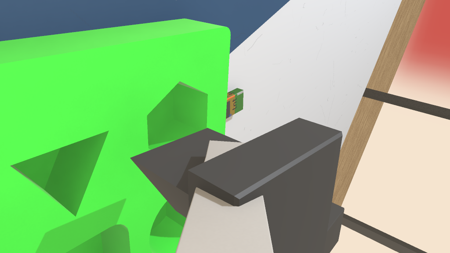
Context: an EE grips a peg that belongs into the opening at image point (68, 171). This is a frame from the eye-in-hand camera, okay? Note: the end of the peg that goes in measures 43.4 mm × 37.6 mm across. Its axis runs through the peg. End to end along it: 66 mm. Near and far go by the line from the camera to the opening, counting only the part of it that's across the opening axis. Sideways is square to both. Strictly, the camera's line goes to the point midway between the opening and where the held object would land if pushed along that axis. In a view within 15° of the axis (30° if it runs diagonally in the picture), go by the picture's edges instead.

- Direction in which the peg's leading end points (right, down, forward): [-0.72, -0.29, 0.64]
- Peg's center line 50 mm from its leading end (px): (255, 212)
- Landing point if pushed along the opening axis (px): (130, 142)
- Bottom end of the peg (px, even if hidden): (171, 165)

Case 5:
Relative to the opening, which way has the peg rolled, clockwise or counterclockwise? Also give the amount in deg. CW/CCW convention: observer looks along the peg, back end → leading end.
0.0 degrees

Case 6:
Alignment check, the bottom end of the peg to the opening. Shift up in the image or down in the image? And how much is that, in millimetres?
Down, 27 mm

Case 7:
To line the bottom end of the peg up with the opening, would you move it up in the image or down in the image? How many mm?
Down, 27 mm

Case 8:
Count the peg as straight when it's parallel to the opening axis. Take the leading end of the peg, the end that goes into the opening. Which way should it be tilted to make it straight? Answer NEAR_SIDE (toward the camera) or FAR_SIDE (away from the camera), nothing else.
NEAR_SIDE

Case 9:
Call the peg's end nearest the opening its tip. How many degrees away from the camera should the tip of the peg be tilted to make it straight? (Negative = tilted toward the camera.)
-4.9°
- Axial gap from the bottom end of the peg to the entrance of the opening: 31 mm
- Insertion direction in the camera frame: [-0.76, -0.31, 0.57]

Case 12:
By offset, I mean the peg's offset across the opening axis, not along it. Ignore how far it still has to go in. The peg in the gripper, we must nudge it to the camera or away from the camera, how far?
To the camera, 21 mm.

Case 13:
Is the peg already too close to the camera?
No
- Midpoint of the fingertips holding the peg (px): (228, 193)
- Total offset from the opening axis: 34 mm
